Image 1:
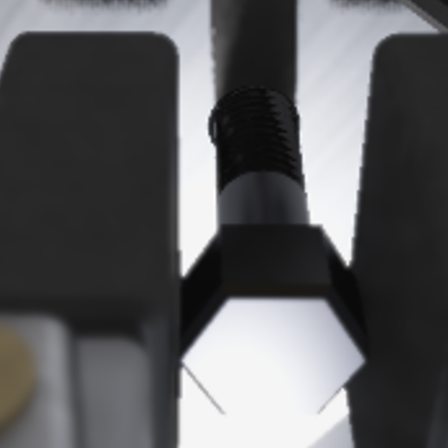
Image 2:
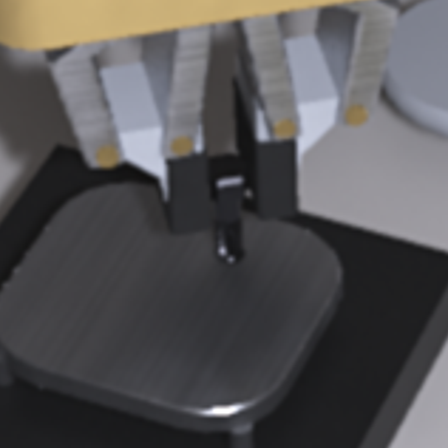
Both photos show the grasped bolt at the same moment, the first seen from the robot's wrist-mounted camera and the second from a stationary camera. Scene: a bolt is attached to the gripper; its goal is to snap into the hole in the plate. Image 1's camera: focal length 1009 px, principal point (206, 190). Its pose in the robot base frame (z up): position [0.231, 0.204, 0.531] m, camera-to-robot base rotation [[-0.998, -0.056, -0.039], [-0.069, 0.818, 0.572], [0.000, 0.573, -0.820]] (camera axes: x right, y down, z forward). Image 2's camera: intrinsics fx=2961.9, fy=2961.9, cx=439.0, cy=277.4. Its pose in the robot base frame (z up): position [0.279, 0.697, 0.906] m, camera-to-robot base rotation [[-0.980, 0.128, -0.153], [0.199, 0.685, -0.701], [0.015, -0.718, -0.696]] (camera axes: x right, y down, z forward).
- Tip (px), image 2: (229, 250)
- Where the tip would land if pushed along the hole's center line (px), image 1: (255, 119)

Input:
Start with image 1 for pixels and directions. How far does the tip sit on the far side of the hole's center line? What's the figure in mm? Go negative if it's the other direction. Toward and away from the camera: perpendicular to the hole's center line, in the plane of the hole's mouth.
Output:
-0.6
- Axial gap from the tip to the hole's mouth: 0.1 mm
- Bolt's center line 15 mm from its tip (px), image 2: (226, 199)
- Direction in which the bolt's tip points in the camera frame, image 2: [-0.01, 0.72, 0.70]

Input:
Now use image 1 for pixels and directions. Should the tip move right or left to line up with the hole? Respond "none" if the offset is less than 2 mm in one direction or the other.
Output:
none
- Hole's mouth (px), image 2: (229, 253)

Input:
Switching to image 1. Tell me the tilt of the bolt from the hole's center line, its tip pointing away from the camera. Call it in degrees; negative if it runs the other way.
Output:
0
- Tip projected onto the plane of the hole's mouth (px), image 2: (229, 251)
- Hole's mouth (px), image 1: (254, 126)
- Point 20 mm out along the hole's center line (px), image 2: (226, 183)
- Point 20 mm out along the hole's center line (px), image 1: (267, 313)
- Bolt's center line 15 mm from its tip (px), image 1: (265, 251)
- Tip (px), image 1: (255, 120)
